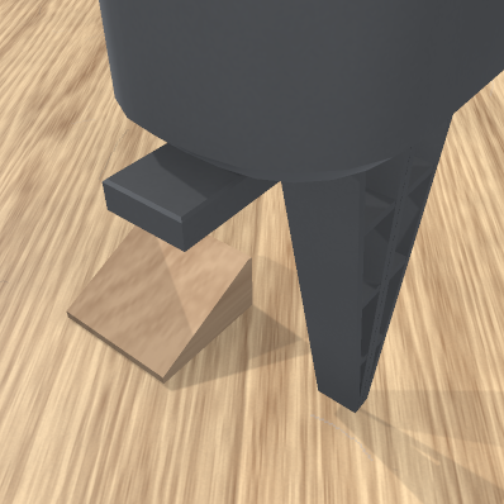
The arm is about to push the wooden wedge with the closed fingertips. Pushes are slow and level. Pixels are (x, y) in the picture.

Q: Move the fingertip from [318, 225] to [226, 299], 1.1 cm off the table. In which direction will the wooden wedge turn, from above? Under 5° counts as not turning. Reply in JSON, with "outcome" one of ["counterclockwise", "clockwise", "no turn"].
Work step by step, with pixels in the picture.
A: In the picture, it goes mostly left.
The center of mass is at [170, 285]. Projected to the push's height, it's at [169, 279].
The push's line passes below the center of mass.
Pushing left, below the center of mass, turns it clockwise.
Answer: {"outcome": "clockwise"}
